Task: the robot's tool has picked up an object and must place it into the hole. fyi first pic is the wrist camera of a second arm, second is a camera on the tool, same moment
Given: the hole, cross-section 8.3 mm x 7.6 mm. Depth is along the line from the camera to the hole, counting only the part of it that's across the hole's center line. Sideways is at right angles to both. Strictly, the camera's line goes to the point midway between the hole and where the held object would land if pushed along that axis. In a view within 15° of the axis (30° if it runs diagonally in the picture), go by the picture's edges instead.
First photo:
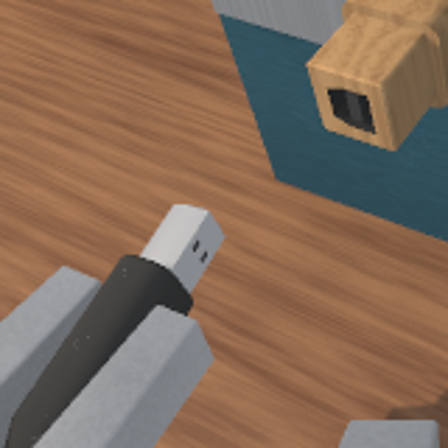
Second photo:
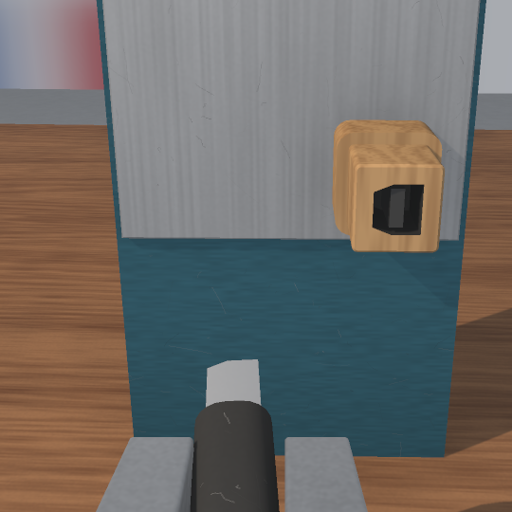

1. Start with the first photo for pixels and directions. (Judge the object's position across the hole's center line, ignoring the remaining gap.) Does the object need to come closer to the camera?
Yes.
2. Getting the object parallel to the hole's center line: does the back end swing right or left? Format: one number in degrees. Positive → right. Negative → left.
-8
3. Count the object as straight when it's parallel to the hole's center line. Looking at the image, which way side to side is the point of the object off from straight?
Left
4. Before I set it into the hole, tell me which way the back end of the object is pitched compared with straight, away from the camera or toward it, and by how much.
Away from the camera by 2°
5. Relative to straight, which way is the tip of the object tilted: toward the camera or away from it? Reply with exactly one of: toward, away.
toward
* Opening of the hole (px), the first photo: [351, 109]
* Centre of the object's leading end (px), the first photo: [199, 217]
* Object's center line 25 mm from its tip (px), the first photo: [112, 351]
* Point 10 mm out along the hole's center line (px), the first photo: [313, 153]
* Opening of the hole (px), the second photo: [397, 210]
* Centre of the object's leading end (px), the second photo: [233, 381]
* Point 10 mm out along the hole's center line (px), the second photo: [407, 233]
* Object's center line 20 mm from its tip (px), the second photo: [234, 489]
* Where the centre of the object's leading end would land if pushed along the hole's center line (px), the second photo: [240, 331]
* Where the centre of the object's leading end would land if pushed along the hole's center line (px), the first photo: [254, 156]
